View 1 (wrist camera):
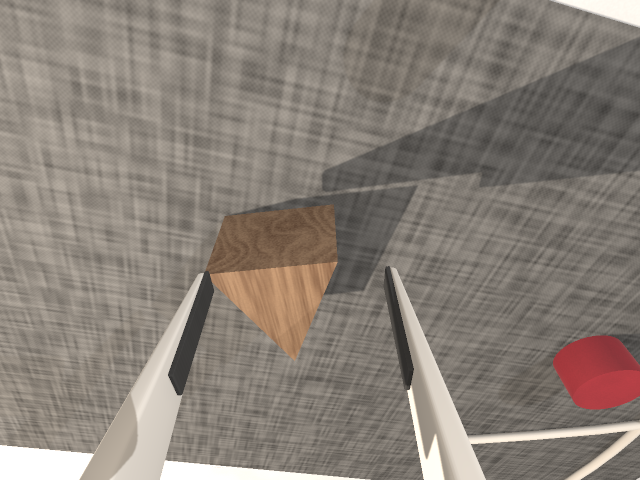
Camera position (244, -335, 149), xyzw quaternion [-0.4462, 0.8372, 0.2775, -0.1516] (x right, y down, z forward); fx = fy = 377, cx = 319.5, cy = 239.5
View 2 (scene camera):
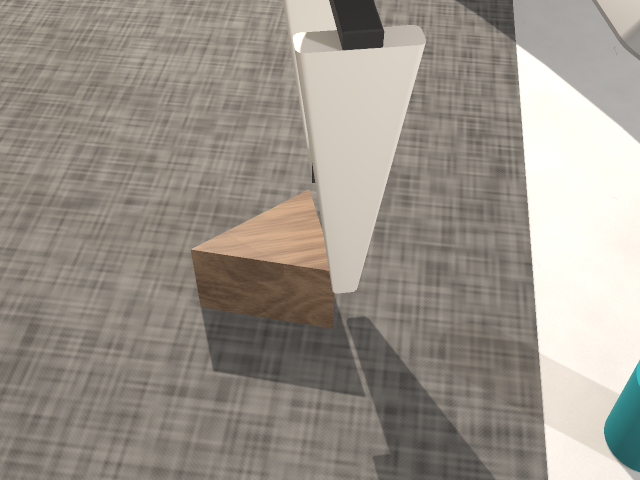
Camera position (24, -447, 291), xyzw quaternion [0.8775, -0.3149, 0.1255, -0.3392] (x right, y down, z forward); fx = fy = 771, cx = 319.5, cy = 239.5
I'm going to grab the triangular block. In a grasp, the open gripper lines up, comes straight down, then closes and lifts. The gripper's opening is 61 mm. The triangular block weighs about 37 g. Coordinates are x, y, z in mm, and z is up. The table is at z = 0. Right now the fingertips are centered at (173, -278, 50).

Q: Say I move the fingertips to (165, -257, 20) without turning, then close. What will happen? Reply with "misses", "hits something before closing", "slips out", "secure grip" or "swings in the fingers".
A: secure grip
